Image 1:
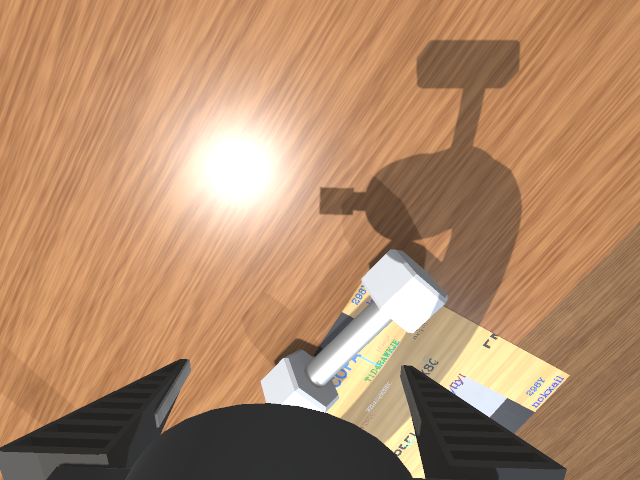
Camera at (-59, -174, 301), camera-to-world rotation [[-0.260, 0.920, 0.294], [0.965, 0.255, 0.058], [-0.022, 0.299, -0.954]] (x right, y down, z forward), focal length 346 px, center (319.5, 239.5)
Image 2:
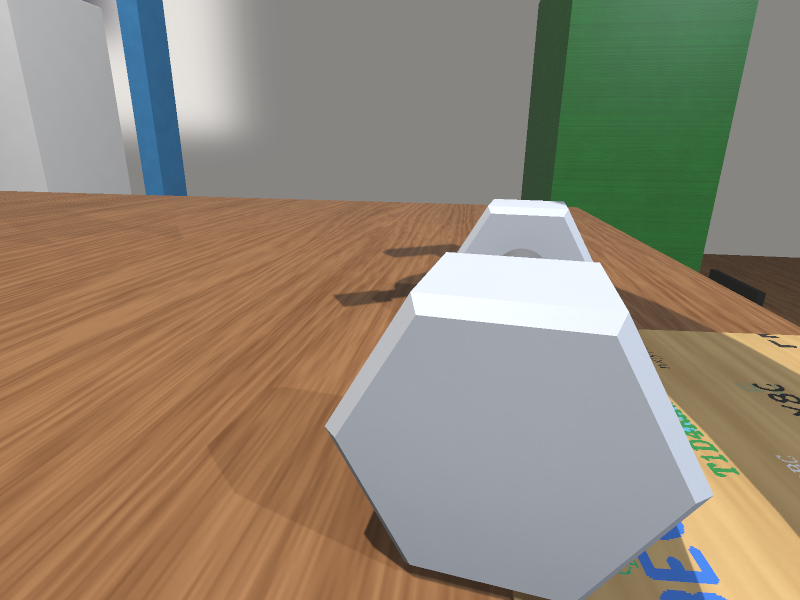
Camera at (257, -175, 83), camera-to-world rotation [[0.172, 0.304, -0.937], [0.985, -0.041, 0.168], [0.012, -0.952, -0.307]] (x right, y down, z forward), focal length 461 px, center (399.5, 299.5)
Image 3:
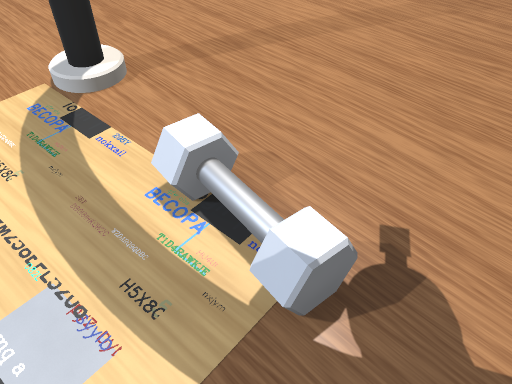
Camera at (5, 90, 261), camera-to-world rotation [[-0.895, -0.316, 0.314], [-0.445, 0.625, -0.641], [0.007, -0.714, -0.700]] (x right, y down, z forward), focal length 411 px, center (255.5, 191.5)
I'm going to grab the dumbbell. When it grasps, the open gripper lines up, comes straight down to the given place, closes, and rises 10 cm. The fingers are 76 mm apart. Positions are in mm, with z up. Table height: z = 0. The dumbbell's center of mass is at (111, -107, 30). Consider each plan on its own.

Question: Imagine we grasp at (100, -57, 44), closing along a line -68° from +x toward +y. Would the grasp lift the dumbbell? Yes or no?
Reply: No

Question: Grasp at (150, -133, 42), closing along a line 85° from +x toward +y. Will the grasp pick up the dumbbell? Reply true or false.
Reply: false
